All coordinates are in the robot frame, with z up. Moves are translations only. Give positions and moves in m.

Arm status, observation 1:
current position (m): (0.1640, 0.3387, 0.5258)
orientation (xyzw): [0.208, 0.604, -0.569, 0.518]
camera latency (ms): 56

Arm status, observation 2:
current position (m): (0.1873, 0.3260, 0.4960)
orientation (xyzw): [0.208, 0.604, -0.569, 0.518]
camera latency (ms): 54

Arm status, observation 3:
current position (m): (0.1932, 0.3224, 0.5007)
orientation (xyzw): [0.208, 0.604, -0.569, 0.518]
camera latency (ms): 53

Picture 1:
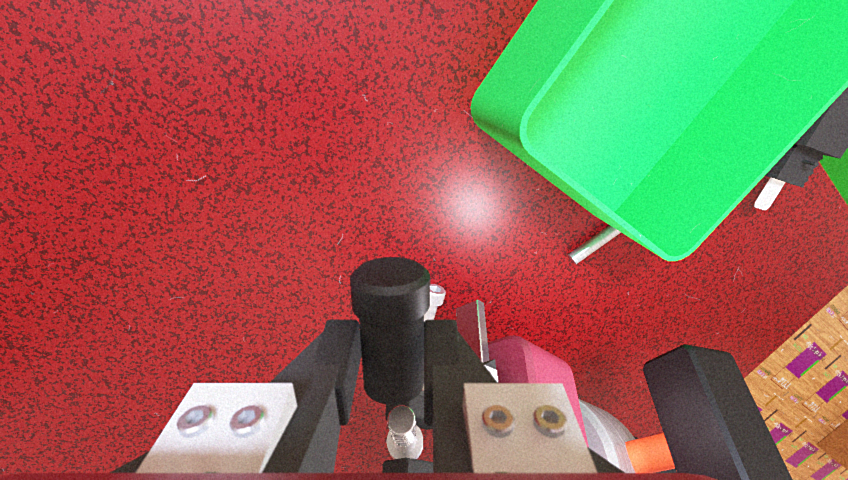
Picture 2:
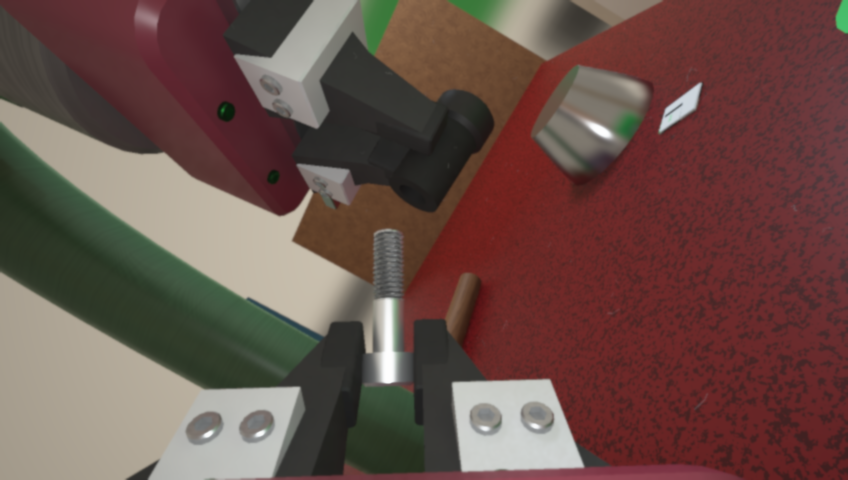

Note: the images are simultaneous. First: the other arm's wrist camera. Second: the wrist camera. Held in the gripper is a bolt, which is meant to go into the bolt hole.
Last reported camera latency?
53 ms
